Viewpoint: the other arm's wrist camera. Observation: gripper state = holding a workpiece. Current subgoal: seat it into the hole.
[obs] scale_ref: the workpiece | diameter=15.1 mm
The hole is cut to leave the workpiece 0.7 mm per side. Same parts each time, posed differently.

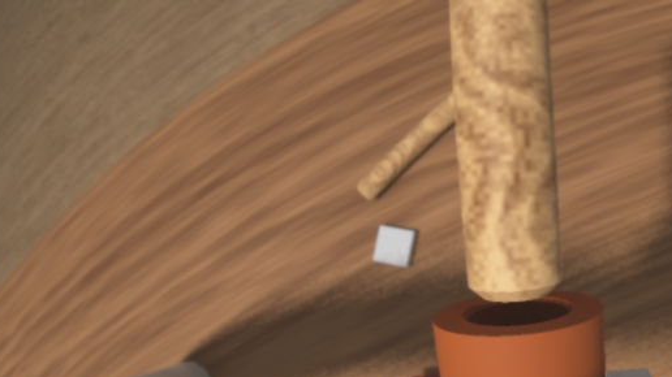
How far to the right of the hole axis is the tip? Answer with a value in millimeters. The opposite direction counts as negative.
0.0
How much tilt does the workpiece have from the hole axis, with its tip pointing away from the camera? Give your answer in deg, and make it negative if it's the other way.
0.0
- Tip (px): (516, 293)
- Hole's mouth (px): (517, 309)
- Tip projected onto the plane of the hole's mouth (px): (517, 309)

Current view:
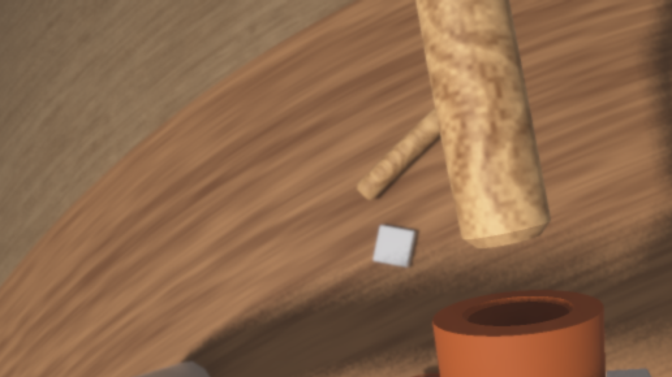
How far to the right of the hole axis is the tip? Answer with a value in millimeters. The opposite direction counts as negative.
-0.6
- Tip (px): (508, 240)
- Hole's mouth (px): (517, 309)
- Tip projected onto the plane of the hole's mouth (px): (513, 302)

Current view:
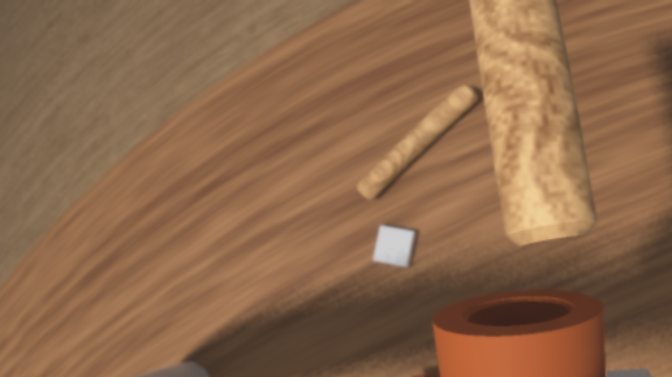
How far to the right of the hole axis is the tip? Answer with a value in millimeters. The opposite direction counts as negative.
6.5
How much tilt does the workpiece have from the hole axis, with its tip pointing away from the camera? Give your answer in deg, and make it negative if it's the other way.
-11.3
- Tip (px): (553, 241)
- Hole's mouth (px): (517, 309)
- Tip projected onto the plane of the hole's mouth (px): (557, 302)
